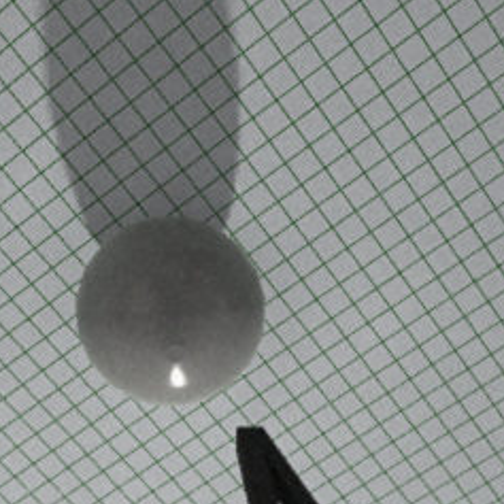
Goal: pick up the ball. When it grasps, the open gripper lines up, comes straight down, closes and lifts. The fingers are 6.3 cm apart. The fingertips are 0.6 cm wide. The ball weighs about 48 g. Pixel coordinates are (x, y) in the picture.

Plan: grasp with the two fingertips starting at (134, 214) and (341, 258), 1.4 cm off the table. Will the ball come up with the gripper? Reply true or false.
false
